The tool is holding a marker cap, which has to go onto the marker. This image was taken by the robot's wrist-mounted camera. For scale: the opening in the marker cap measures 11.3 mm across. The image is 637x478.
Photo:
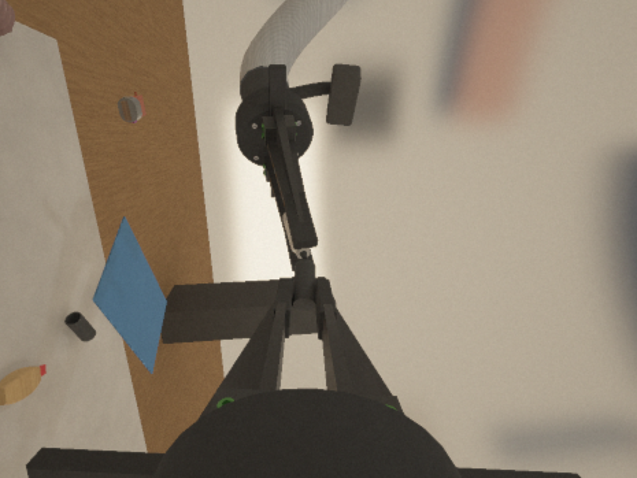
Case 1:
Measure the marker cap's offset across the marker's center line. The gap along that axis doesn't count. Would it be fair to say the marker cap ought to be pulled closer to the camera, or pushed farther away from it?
pulled
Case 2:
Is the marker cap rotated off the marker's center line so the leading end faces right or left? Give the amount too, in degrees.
right, 14.1°
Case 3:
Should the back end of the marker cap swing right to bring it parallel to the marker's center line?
yes
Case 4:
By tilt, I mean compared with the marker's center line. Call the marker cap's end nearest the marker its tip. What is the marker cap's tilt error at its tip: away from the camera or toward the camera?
The tip is off by 3.8° toward the camera.
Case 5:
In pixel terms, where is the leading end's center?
[305, 265]
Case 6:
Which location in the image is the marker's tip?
[304, 258]
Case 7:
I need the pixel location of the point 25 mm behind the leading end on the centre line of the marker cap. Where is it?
[304, 298]
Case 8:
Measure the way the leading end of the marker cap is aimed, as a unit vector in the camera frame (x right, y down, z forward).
[0.04, -0.74, 0.67]
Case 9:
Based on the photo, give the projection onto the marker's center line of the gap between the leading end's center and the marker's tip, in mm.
4 mm
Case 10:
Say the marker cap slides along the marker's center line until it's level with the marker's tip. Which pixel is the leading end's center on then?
[303, 261]
